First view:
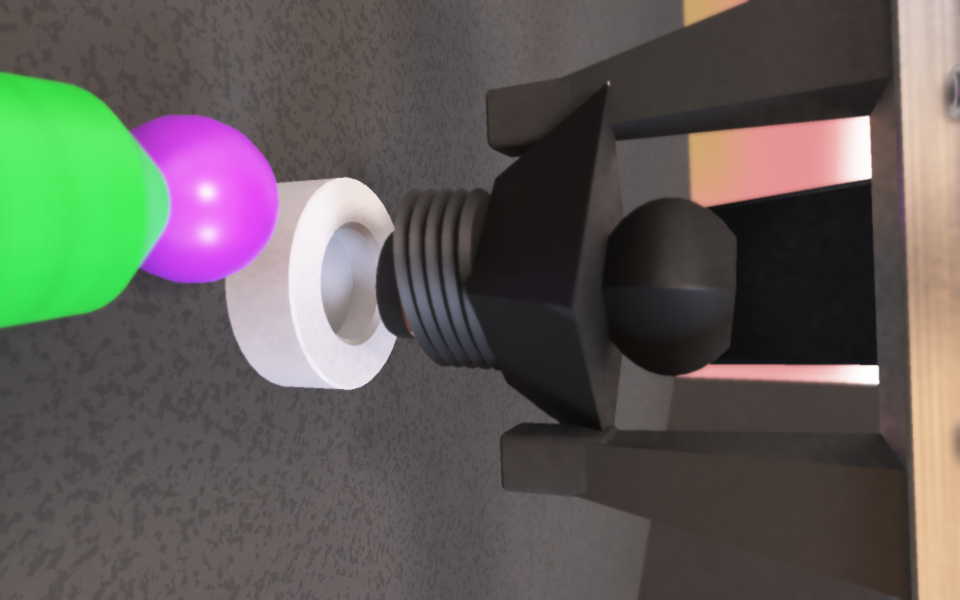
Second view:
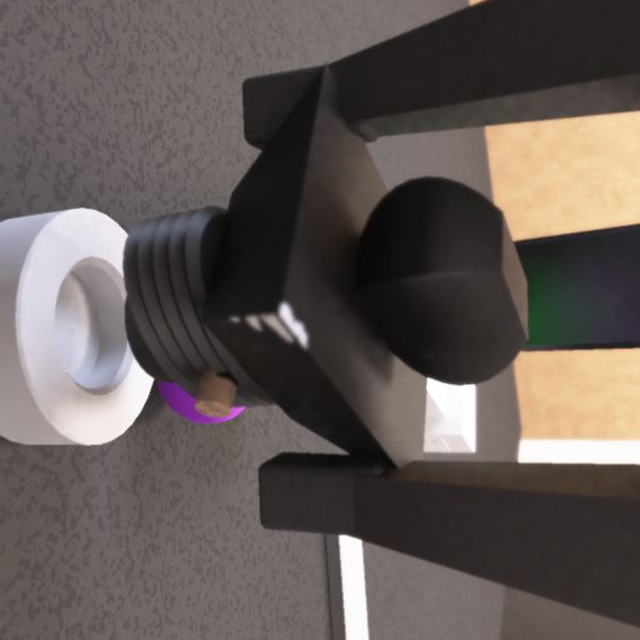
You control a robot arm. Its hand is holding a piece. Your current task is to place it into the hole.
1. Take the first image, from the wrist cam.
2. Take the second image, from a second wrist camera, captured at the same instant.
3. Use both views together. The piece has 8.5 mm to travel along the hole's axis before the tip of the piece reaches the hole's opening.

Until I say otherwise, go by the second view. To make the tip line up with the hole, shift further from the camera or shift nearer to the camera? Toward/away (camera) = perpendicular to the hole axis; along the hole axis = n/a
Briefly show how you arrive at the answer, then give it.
The second view: tip at (159, 322), hole at (99, 325)
The first view: tip at (399, 282), hole at (356, 283)
Let g be the gap along the axis, d the offset away from the second view's camera, and s the offset downward in the second view
s ≈ 0.2 mm
In the second view it looks 8.0 mm out along the axis: 0.81 g + 0.58 d = 8.0
In the first view it looks 6.3 mm out along the axis: 0.85 g - 0.52 d = 6.3
Solving: g = 8.5 mm, d = 1.9 mm
Answer: nearer
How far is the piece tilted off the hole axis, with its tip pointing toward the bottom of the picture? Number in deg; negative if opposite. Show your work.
Tip at (159, 322)
30 mm back along its center line: (373, 295)
If it were straight, that would be at (378, 307)
The difference has a component of 12.1 px toward the top of the picture
At about 8.56 px/mm, that's 12.1 / 8.56 = 1.4 mm
Its back end leans asin(1.4 / 30) = 3° that way, so its tip points toward the bottom of the picture
Answer: +3
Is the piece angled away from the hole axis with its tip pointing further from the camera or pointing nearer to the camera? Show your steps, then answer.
Tip at (159, 322)
30 mm back along its center line: (373, 295)
If it were straight, that would be at (378, 307)
The difference has a component of 3.8 px nearer to the camera
At about 2.28 px/mm, that's 3.8 / 2.28 = 1.7 mm
Its back end leans asin(1.7 / 30) = 3° that way, so its tip points further from the camera
Answer: further
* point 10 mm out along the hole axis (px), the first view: (414, 283)
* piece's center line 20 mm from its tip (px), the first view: (532, 287)
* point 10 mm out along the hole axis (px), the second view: (161, 321)
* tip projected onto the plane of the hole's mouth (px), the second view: (107, 326)
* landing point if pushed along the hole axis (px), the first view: (349, 282)
